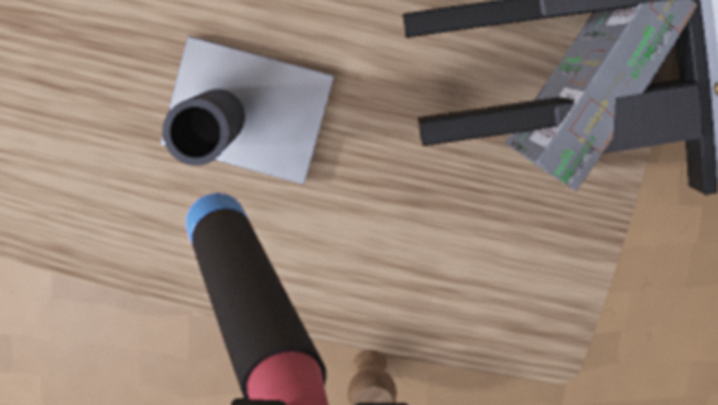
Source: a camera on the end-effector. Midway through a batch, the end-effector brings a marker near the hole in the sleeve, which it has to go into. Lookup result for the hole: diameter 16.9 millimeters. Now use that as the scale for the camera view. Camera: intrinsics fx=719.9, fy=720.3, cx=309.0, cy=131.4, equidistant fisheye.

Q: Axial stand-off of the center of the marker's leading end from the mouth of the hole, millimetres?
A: Hard to tell from nearly end-on: probably 30 to 55 mm. A look from the side would help.
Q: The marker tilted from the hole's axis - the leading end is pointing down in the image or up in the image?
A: Up
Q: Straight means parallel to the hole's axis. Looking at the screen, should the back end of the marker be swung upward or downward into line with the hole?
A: upward
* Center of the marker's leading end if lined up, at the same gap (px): (158,157)
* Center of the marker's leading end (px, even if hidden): (215,219)
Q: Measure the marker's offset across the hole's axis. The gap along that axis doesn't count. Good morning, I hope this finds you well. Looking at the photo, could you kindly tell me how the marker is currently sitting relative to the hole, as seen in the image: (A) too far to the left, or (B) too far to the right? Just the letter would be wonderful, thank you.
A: B
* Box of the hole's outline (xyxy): [169, 106, 220, 158]
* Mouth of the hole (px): (195,132)
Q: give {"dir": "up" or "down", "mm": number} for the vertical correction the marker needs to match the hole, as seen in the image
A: {"dir": "up", "mm": 15.7}
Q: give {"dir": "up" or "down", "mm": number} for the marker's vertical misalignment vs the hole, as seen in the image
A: {"dir": "down", "mm": 15.7}
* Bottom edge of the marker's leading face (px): (214,242)
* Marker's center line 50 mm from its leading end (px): (260,327)
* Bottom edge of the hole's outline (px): (195,158)
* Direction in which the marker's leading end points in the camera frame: [-0.29, -0.31, 0.90]
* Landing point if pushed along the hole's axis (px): (239,181)
